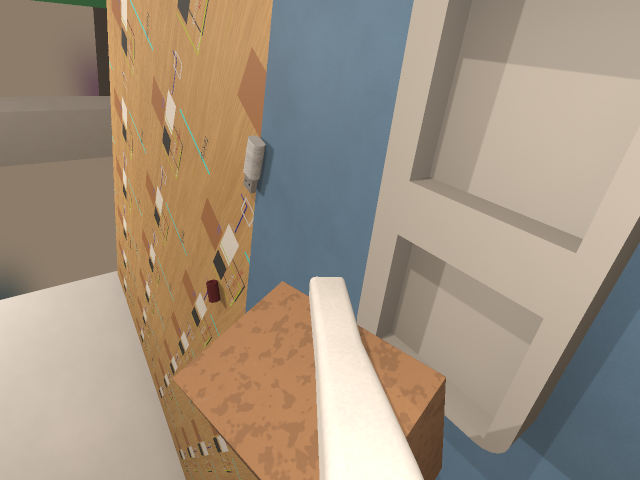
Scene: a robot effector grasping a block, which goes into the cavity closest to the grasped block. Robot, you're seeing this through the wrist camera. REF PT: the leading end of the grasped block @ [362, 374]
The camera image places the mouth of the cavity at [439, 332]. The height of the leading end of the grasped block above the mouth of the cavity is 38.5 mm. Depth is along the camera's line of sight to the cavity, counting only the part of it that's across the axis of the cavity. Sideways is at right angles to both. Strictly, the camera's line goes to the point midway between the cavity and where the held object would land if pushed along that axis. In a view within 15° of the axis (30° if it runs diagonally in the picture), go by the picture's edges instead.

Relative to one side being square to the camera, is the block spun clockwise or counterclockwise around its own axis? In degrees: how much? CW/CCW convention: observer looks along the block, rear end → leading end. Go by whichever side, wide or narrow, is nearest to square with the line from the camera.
Counterclockwise, 24 degrees
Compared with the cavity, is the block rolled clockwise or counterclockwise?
Counterclockwise
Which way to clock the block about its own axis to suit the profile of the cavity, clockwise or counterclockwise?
Clockwise
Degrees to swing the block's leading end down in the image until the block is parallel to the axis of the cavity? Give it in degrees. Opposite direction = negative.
18
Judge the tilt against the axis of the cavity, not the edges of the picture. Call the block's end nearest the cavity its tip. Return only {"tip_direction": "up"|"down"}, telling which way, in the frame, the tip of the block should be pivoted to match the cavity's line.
{"tip_direction": "down"}
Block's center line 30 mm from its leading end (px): [298, 453]
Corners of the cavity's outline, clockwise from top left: [397, 234], [543, 318], [483, 438], [374, 341]
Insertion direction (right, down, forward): [0.80, -0.23, 0.56]
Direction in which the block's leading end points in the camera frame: [0.66, -0.57, 0.49]
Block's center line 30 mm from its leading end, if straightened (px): [283, 421]
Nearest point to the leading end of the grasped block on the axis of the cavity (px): [365, 377]
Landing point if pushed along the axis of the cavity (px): [436, 330]
